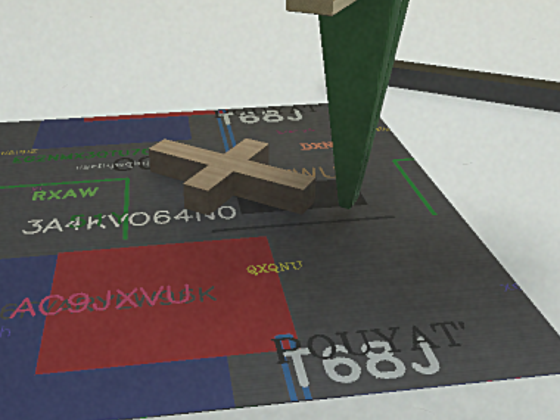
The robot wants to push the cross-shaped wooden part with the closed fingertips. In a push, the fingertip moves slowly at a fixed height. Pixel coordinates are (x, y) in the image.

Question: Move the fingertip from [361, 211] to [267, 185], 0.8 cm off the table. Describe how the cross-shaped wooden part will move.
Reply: It slides along with almost no turn.
